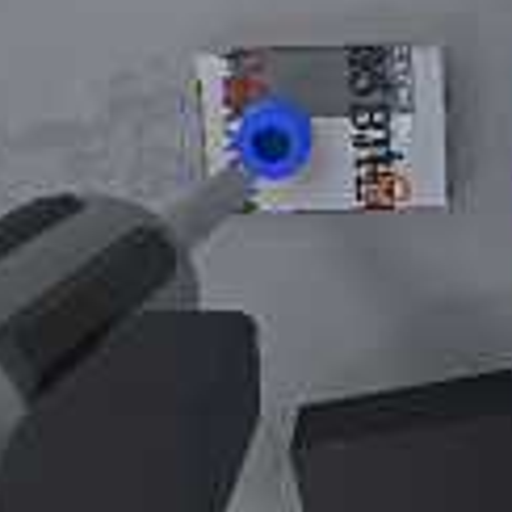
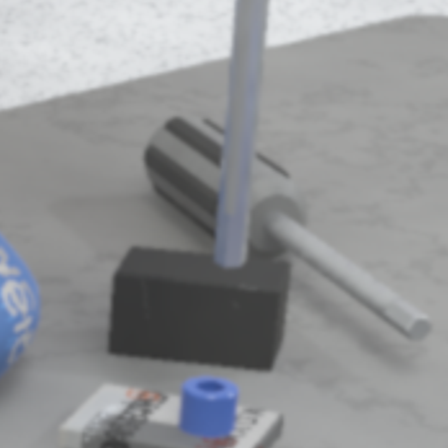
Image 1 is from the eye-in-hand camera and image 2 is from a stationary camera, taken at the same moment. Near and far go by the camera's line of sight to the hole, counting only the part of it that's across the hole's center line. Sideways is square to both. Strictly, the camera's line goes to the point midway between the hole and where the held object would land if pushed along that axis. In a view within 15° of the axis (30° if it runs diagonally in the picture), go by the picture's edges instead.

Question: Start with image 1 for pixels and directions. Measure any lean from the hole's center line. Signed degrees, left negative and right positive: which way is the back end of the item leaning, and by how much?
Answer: -5.7°
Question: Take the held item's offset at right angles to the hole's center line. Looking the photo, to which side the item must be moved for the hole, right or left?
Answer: Right
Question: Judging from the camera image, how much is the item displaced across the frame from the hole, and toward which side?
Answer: 2 mm toward the left
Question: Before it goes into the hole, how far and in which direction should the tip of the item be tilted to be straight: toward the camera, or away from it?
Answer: 7.6° toward the camera
